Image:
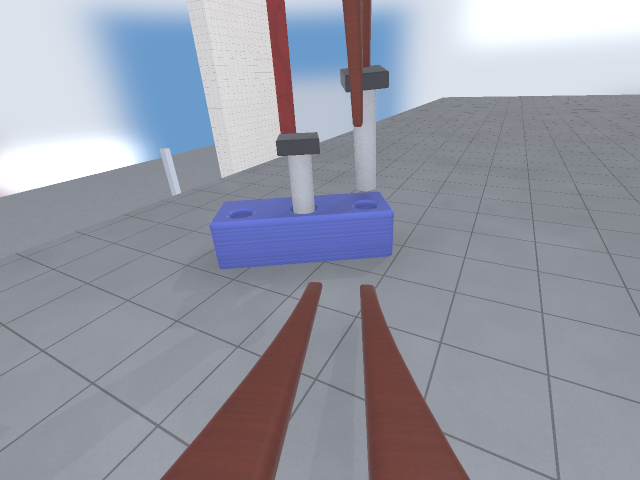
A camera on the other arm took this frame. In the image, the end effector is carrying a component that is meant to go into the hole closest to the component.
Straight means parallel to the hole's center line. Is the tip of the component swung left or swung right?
It's swung right.

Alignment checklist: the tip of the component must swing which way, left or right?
left

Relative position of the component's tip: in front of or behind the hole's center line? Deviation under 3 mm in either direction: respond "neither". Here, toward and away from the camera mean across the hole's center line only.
behind

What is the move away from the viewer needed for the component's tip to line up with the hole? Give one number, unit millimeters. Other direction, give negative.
-17.5

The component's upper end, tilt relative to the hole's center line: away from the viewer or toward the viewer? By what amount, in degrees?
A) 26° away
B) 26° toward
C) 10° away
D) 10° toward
D

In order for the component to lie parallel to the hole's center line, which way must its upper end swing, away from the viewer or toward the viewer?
away
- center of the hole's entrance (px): [365, 204]
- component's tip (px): [366, 189]
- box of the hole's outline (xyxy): [354, 200, 377, 208]
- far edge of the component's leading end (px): [366, 186]
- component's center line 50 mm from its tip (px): [364, 107]
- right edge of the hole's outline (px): [377, 204]
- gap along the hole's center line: 3.5 mm
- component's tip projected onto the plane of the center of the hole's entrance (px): [366, 194]
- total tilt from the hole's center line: 10°
